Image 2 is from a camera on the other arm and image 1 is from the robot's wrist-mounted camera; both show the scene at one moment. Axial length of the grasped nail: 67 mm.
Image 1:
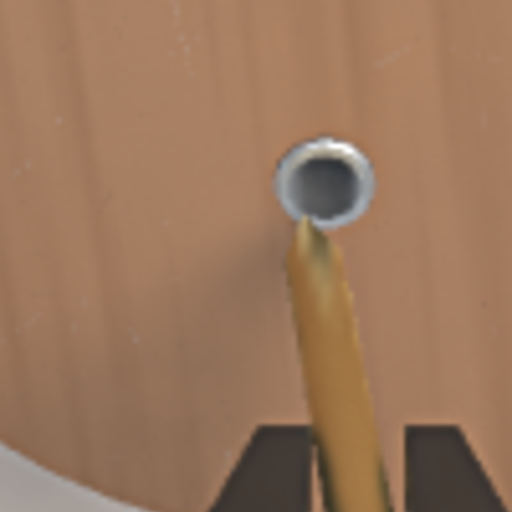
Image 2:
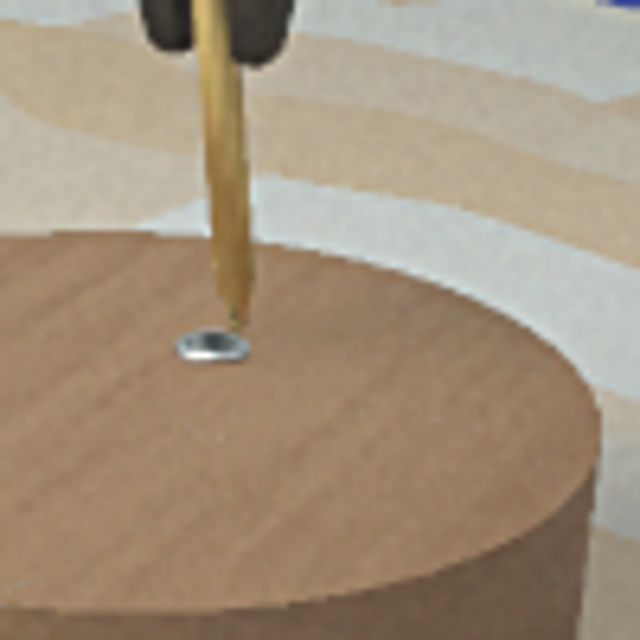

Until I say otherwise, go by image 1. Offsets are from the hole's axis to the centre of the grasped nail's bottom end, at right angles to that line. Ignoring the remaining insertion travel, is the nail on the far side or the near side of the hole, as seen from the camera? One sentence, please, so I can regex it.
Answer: It is on the far side.

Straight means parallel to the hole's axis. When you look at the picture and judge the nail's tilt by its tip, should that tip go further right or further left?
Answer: The tip should go further right.

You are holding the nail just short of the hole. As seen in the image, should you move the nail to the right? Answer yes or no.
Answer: Yes
